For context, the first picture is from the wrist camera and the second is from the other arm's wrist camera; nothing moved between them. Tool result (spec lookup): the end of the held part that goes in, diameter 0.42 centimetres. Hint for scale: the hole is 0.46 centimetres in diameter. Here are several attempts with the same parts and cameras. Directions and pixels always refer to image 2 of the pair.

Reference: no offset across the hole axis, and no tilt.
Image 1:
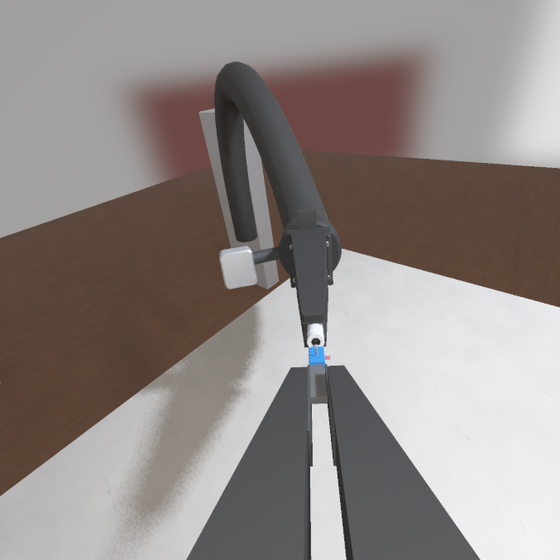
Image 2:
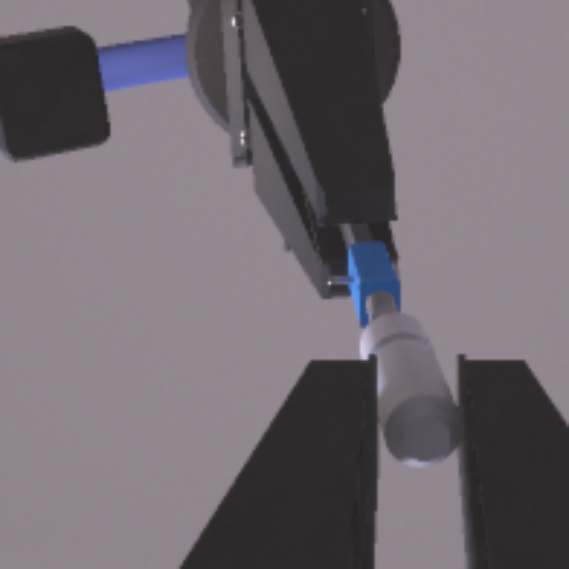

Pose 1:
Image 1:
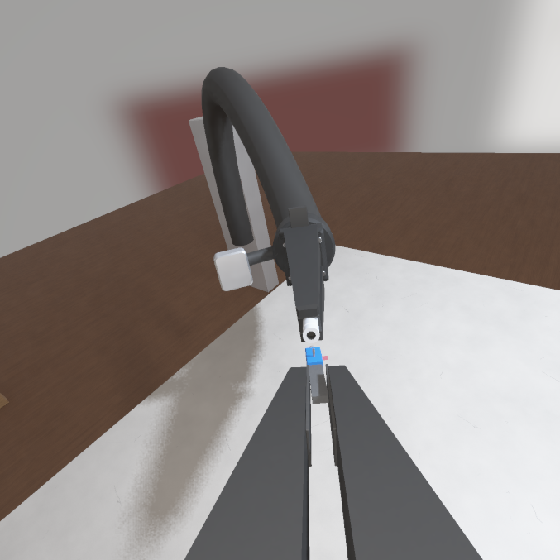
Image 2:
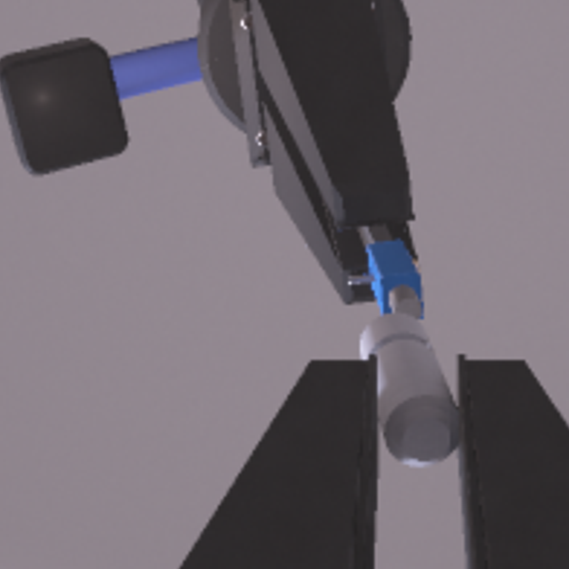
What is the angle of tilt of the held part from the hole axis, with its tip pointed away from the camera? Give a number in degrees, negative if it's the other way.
-2
